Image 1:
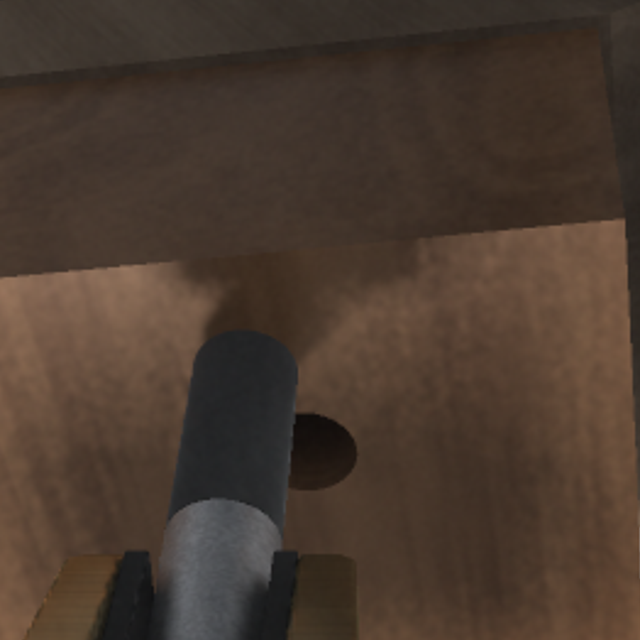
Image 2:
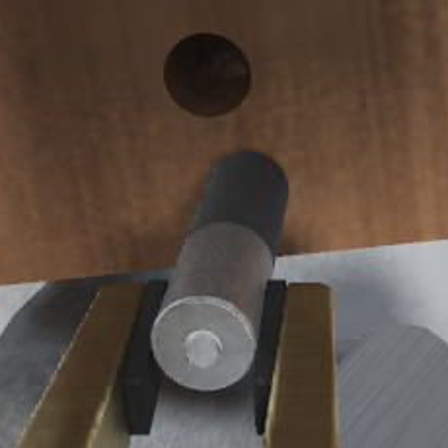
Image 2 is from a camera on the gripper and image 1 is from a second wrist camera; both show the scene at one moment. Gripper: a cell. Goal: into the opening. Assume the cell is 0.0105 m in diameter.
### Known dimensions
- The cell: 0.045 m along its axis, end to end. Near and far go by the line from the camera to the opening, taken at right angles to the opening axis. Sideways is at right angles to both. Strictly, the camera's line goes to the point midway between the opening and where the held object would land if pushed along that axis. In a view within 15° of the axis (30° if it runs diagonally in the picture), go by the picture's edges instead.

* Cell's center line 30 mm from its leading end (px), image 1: (217, 586)
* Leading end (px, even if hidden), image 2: (248, 188)
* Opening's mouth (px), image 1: (305, 452)
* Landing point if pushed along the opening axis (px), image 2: (251, 179)
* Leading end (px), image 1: (246, 369)
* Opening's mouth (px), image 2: (207, 75)
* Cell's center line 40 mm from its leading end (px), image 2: (208, 327)
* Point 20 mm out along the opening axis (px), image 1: (293, 587)
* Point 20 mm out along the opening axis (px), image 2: (184, 124)
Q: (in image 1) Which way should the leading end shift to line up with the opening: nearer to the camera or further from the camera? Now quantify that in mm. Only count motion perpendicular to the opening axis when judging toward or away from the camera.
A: Further, 13 mm
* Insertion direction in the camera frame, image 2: [0.00, -0.37, 0.93]
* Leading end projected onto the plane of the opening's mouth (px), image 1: (248, 348)
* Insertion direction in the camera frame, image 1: [0.00, -0.67, 0.74]
